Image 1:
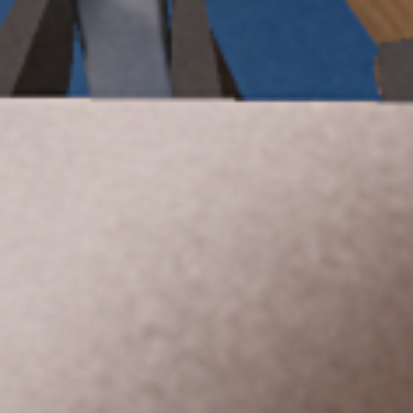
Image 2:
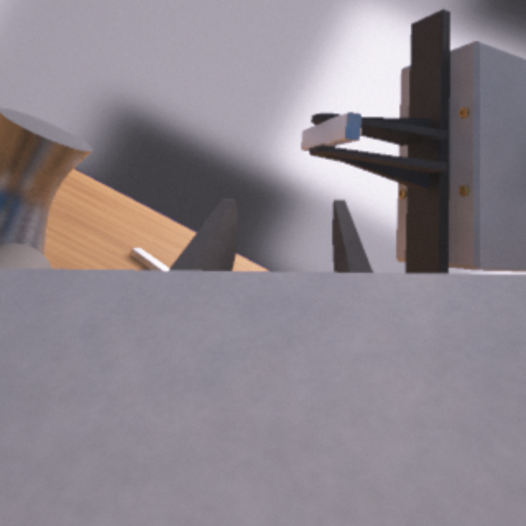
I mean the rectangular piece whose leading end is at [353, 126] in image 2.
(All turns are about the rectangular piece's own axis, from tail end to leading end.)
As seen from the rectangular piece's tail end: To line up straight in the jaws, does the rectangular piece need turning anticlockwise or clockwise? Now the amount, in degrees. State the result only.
0°
